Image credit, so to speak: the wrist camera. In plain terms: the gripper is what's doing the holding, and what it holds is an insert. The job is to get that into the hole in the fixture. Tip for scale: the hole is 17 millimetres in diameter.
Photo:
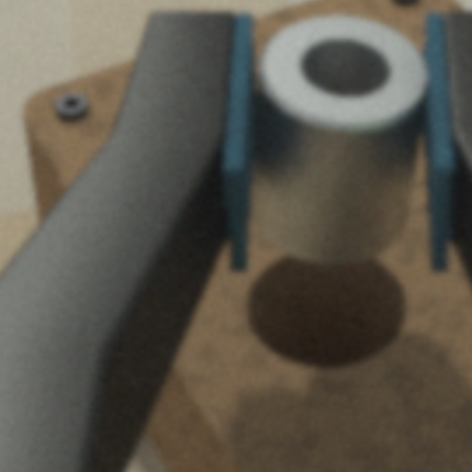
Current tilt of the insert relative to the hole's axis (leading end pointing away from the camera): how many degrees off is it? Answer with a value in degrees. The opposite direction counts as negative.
0
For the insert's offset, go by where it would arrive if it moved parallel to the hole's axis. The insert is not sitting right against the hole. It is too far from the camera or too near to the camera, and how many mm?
Too far from the camera, by 1 mm.
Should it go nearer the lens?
Yes
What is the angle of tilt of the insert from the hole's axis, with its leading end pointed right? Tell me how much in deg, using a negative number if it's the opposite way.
-5
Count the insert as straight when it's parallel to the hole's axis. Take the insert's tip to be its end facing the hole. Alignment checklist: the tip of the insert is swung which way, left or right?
left
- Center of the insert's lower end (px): (328,204)
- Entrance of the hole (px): (326,305)
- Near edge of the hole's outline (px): (327,368)
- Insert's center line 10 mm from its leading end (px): (337,130)
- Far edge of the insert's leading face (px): (327,148)
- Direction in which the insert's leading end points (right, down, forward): [-0.09, 0.80, 0.59]
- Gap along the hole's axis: 14 mm
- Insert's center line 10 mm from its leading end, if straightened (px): (327,130)
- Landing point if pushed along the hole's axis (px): (328,296)
